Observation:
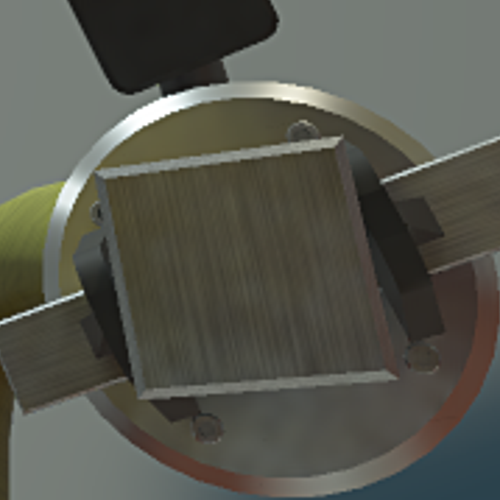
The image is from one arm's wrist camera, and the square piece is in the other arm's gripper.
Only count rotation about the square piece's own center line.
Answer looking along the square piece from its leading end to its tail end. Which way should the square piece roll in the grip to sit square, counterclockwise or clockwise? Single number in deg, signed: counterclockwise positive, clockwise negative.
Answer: 14
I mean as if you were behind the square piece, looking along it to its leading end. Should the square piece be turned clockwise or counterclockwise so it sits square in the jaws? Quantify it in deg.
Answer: Clockwise, 14 degrees
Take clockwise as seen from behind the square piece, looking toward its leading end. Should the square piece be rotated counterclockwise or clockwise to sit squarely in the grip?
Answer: Clockwise
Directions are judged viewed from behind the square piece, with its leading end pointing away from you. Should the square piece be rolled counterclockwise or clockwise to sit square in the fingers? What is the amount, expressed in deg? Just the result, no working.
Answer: Clockwise, 14 degrees
